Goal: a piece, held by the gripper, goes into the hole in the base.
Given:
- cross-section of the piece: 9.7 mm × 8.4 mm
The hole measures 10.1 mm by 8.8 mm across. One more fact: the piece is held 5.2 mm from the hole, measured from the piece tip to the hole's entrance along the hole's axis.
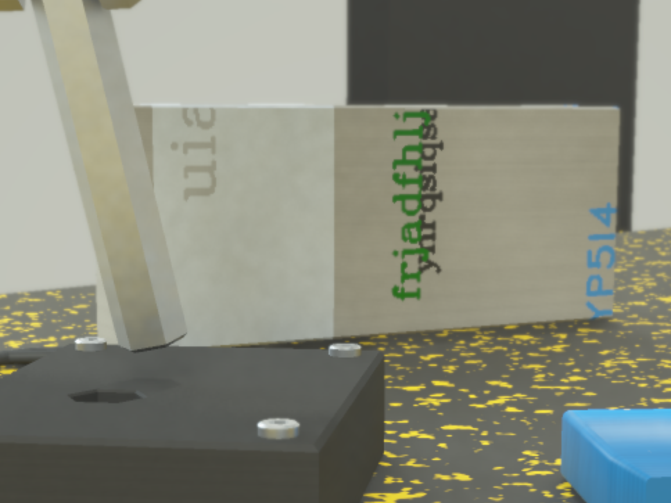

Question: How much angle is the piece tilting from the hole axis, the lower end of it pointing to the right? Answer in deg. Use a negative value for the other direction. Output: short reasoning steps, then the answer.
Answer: Lower end at (154, 342)
30 mm back along its center line: (100, 126)
If it were straight, that would be at (149, 120)
The difference has a component of 49.4 px to the left
At about 7.66 px/mm, that's 49.4 / 7.66 = 6.4 mm
Its top leans asin(6.4 / 30) = 12° that way, so its lower end points to the right
Answer: +12
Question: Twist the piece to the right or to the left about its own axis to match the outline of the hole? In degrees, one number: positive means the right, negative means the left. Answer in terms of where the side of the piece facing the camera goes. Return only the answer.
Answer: -5
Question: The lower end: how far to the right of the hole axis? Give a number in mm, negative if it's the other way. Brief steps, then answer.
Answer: Lower end at (154, 342), hole at (107, 395)
Gap along the axis ≈ 5.2 mm
Pushed straight in, it lands at (154, 380)
Its miss has a component of 48.0 px to the right
Scale that way ≈ 7.57 px/mm
Offset = 48.0 / 7.57 = 6.3 mm
Answer: +6.3
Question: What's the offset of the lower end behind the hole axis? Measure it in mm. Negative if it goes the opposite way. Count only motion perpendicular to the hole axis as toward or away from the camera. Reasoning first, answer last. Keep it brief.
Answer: Lower end at (154, 342), hole at (107, 395)
Gap along the axis ≈ 5.2 mm
Pushed straight in, it lands at (154, 380)
Its miss has a component of 14.7 px away from the viewer
Scale that way ≈ 1.32 px/mm
Offset = 14.7 / 1.32 = 11.1 mm
Answer: +11.1
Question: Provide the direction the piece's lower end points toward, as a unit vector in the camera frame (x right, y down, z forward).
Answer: [0.19, 0.93, 0.30]
